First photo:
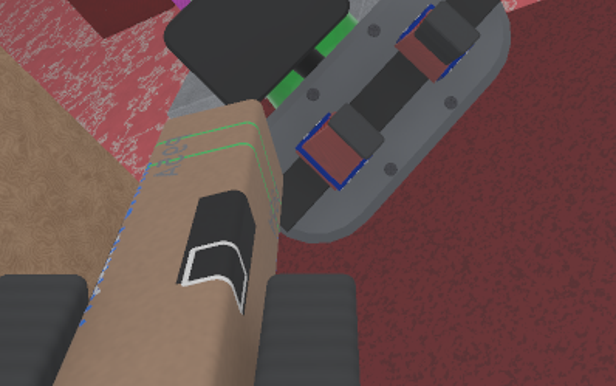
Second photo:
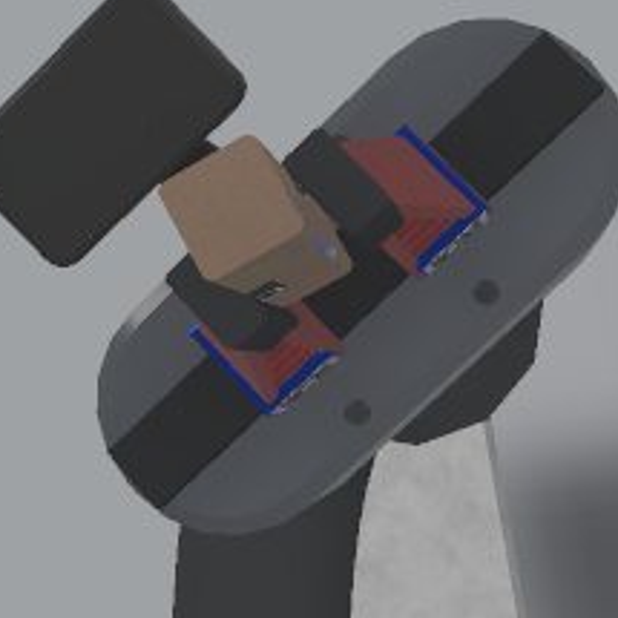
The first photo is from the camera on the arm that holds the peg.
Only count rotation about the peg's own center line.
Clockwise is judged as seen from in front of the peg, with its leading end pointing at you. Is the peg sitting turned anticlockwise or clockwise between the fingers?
Clockwise
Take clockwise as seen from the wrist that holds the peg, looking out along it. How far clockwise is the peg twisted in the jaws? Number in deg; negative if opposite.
-14.8
